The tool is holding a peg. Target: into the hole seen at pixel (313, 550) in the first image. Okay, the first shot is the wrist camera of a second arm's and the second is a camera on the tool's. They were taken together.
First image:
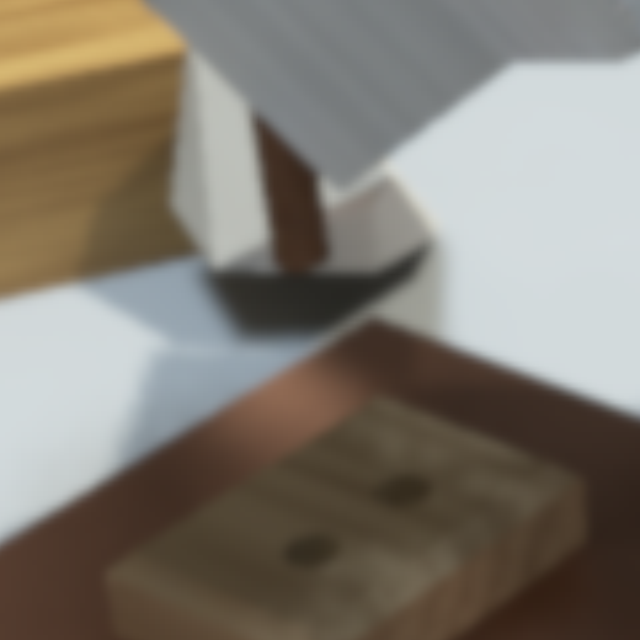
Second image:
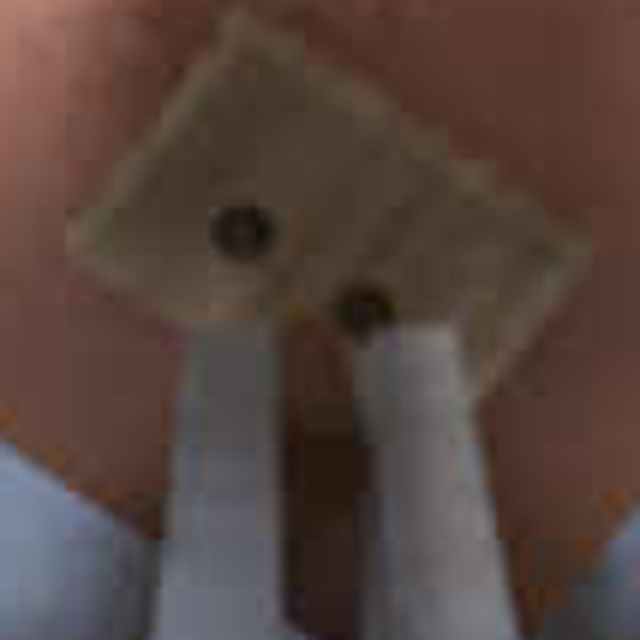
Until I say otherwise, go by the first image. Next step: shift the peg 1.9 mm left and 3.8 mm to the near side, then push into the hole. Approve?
Not yet. Tilt the peg's back end 2° right, pivoting on its tip. Then make that move, and guide it straight in.
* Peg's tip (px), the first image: (302, 258)
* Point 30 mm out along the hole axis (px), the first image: (278, 253)
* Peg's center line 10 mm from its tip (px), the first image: (286, 154)
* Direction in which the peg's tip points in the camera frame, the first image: [0.09, 0.88, 0.47]
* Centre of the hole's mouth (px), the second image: (245, 234)
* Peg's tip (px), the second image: (307, 345)
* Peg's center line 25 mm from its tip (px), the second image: (324, 460)
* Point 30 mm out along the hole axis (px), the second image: (245, 341)
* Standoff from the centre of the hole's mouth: 27.3 mm
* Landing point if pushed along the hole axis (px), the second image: (296, 247)
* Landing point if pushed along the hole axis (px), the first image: (332, 524)

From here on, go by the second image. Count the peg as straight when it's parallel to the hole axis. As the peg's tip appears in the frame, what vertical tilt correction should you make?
Tip tilted up
